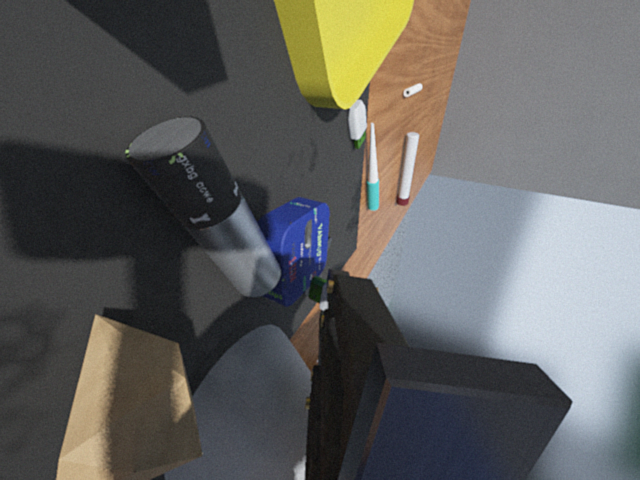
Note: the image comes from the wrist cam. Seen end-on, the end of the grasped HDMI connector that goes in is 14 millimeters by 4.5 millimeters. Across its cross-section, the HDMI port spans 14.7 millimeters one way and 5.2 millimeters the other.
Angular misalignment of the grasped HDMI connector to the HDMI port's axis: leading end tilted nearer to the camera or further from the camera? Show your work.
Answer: Leading end at [311, 287]
10 mm back along its center line: [326, 294]
If it were straight, that would be at [327, 293]
The difference has a component of 0.5 px nearer to the camera
At about 0.62 px/mm, that's 0.5 / 0.62 = 0.8 mm
Its back end leans asin(0.8 / 10) = 5° that way, so its leading end points further from the camera
So: further
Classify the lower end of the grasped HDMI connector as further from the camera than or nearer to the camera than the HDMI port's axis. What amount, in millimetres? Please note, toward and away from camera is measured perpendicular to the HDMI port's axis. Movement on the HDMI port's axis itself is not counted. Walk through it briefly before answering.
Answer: Leading end at [311, 287], HDMI port at [308, 235]
Gap along the axis ≈ 5.1 mm
Pushed straight in, it lands at [303, 284]
Its miss has a component of 12.2 px further from the camera
Scale that way ≈ 0.79 px/mm
Offset = 12.2 / 0.79 = 15.4 mm
So: further, 15.4 mm
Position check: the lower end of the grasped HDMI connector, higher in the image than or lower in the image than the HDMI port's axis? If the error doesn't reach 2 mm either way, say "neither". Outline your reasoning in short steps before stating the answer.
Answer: Leading end at [311, 287], HDMI port at [308, 235]
Gap along the axis ≈ 5.1 mm
Pushed straight in, it lands at [303, 284]
Its miss has a component of 47.9 px toward the bottom of the picture
Scale that way ≈ 1.85 px/mm
Offset = 47.9 / 1.85 = 25.9 mm
So: lower
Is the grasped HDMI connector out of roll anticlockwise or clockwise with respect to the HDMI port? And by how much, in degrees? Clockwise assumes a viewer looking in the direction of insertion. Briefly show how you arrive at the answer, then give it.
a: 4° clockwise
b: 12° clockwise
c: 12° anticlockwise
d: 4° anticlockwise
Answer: Across its leading end, its midline runs from [309, 298] to [313, 276]
Matched to the HDMI port, that would run from [311, 297] to [311, 277]
So it's rolled about 12° clockwise
So: b
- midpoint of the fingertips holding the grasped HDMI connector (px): [333, 296]
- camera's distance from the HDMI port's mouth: 14.3 cm
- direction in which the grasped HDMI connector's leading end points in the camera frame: [-0.82, -0.31, 0.48]
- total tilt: 6°
